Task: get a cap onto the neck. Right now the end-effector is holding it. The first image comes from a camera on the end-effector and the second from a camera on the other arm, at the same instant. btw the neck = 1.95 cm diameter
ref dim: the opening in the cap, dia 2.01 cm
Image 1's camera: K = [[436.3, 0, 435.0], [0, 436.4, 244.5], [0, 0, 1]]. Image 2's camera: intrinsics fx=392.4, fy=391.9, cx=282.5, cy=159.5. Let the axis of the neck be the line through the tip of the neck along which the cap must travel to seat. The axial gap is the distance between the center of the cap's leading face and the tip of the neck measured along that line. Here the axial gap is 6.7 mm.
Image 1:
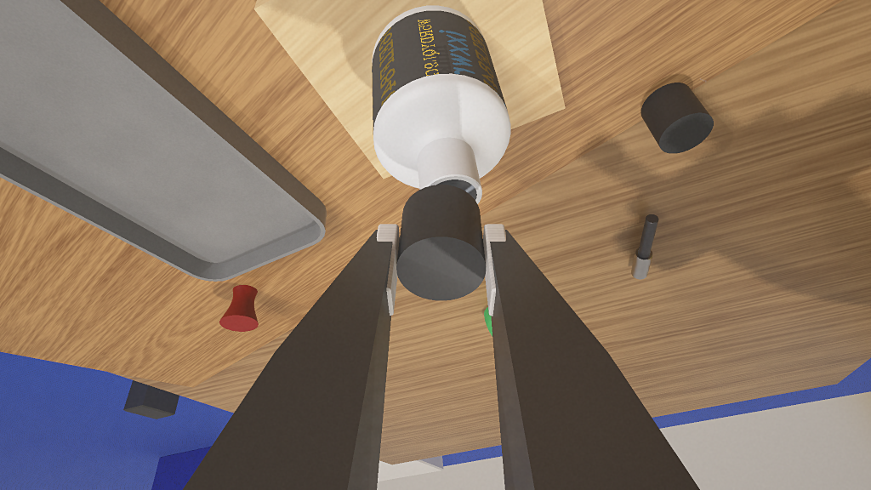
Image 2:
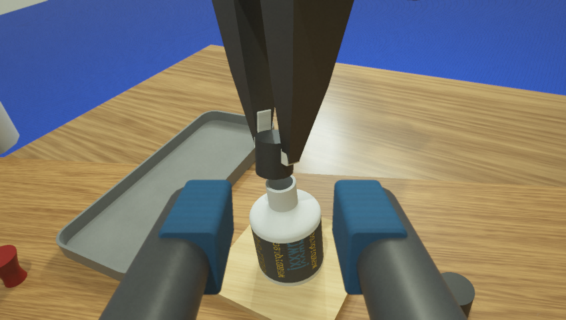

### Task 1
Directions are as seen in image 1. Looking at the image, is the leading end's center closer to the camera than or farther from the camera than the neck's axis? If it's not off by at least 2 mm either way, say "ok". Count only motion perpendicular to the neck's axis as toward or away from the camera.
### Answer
ok

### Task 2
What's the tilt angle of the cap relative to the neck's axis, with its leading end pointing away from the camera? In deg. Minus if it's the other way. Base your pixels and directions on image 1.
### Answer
13

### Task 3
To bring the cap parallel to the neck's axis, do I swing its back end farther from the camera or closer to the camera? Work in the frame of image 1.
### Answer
farther

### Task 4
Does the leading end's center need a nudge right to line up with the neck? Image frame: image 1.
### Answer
yes
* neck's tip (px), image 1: (451, 197)
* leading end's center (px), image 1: (441, 216)
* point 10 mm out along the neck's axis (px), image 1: (455, 222)
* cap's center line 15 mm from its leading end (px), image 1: (441, 249)
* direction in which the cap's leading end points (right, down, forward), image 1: [0.01, -0.66, 0.75]
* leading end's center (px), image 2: (274, 171)
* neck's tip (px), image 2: (280, 181)
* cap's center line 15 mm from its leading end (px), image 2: (274, 149)
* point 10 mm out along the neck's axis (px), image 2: (278, 169)
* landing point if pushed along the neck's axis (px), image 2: (275, 179)
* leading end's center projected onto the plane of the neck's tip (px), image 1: (439, 200)

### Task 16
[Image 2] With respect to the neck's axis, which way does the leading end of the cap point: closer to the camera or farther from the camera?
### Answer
closer

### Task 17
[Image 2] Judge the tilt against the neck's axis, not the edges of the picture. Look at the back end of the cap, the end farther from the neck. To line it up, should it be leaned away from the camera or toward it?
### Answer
Toward it
